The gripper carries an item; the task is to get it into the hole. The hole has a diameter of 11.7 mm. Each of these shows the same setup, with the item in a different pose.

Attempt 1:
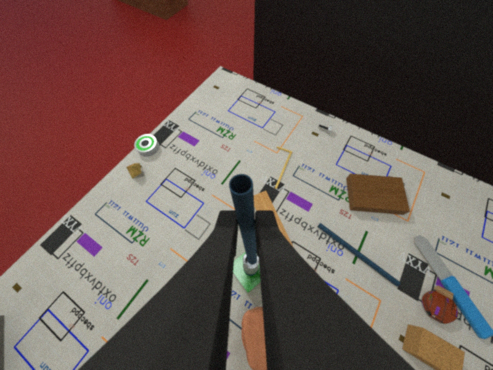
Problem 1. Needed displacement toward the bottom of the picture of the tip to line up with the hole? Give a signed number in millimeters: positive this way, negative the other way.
-2.8

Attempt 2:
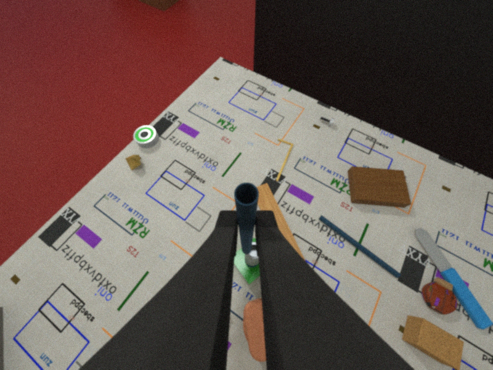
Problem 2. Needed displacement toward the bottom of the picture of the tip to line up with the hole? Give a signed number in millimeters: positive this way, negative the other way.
-2.2

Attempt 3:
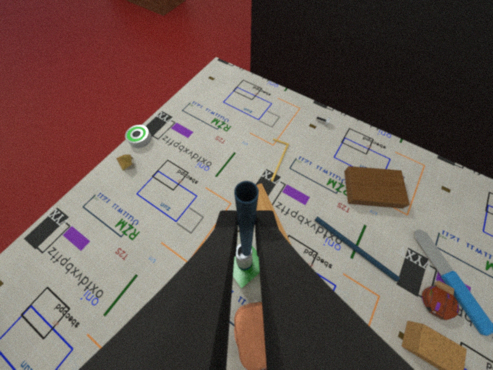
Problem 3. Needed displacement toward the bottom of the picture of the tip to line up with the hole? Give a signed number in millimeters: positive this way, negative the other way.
-1.3

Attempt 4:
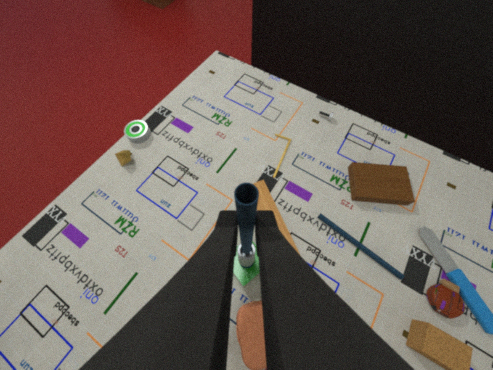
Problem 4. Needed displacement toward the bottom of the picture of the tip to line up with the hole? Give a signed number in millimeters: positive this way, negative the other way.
0.0

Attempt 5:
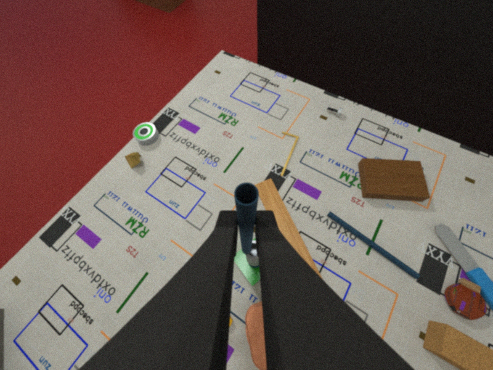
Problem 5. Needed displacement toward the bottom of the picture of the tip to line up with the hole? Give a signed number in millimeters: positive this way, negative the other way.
-0.3

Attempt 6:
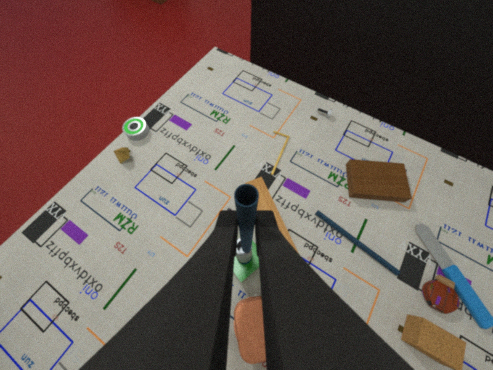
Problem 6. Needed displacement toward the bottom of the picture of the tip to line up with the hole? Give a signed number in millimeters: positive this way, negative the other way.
-2.3

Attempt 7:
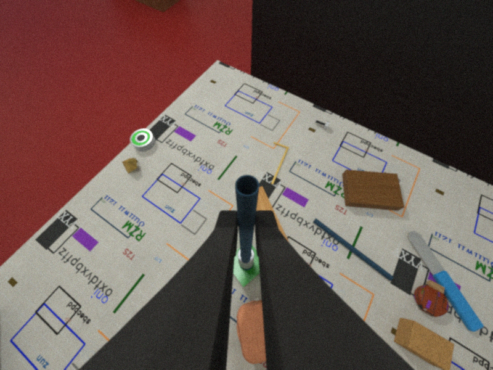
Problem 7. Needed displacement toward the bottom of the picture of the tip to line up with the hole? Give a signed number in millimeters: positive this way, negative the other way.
-6.3
